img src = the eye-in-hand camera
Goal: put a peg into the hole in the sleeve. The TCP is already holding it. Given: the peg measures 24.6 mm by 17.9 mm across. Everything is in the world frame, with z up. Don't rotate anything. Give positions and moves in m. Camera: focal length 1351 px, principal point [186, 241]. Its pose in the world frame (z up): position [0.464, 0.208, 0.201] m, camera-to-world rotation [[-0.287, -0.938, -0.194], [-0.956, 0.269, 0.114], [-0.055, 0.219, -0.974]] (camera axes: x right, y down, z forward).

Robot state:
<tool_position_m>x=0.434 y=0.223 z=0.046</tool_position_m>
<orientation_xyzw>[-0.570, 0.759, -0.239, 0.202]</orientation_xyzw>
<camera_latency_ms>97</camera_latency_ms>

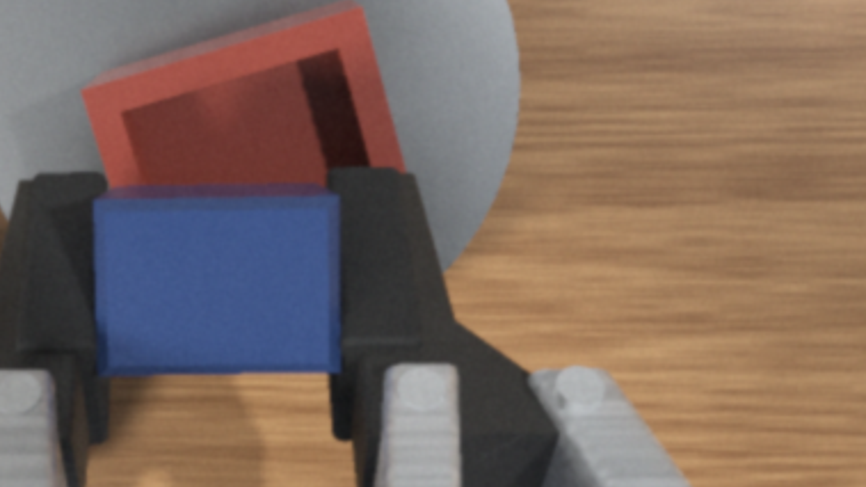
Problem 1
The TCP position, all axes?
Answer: x=0.434 y=0.223 z=0.046
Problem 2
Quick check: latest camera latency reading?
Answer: 97 ms
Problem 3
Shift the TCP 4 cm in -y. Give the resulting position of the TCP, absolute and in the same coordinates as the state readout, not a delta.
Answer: x=0.434 y=0.183 z=0.046
